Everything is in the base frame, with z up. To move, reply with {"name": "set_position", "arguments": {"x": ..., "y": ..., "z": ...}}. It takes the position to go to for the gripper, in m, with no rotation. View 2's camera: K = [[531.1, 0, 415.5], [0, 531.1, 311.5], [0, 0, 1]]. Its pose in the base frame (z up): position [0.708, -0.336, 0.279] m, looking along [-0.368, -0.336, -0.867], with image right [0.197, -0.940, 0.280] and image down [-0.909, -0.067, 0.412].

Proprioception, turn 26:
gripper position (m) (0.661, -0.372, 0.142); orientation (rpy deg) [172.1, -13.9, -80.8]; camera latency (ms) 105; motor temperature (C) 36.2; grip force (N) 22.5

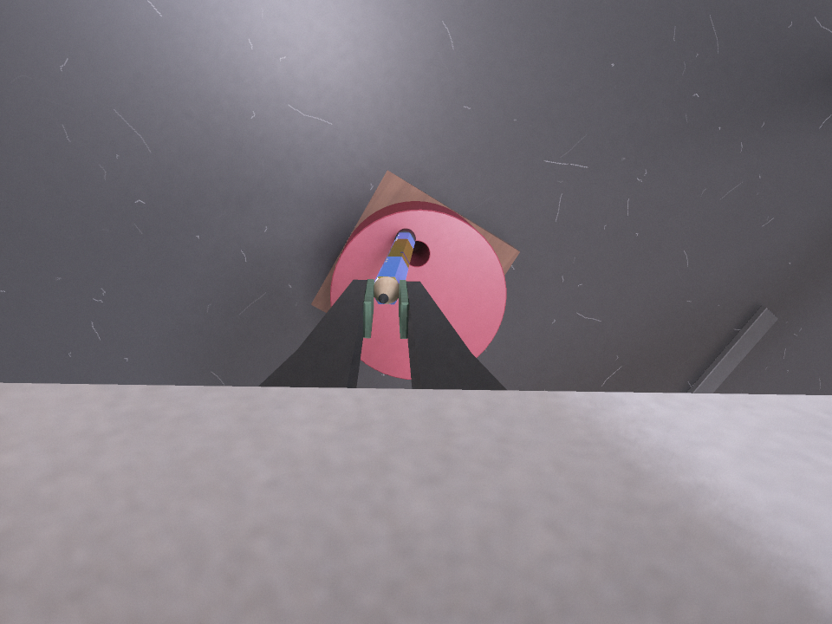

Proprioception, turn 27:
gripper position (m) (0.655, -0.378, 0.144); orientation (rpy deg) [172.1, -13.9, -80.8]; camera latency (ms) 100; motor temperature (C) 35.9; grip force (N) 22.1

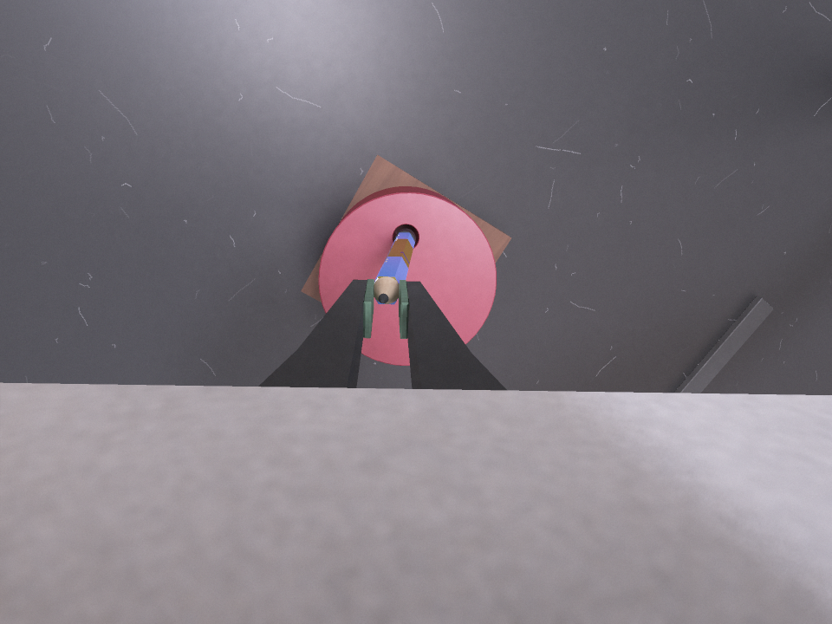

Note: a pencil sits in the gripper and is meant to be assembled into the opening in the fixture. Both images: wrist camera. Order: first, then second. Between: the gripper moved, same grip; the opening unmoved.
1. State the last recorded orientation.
[172.1, -13.9, -80.8]

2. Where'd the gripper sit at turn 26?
(0.661, -0.372, 0.142)

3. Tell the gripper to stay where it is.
{"name": "set_position", "arguments": {"x": 0.655, "y": -0.378, "z": 0.144}}
